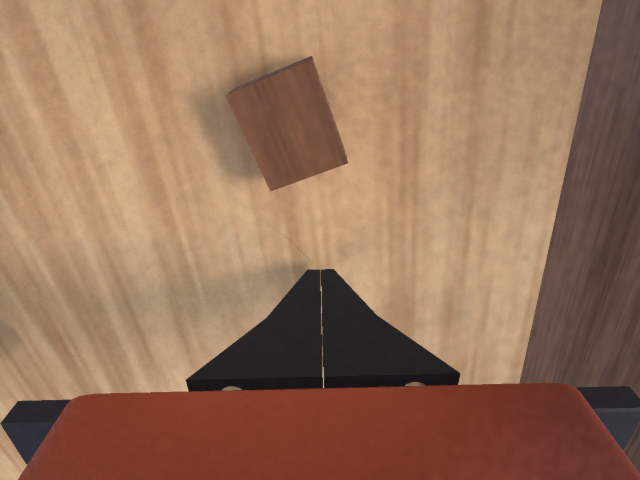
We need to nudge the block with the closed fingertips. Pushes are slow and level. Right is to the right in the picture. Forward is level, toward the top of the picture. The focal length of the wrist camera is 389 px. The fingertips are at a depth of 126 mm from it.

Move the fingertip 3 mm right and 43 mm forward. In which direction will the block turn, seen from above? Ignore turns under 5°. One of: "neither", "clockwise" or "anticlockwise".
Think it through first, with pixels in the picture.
The push goes from (320, 280) to (332, 148).
In the picture, it goes mostly up.
The center of mass is at (290, 125).
The push's line passes right of the center of mass.
Pushing up, right of the center of mass, turns it counterclockwise.
Answer: anticlockwise

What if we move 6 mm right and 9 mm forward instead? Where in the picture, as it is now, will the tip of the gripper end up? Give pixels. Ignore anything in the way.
(339, 255)
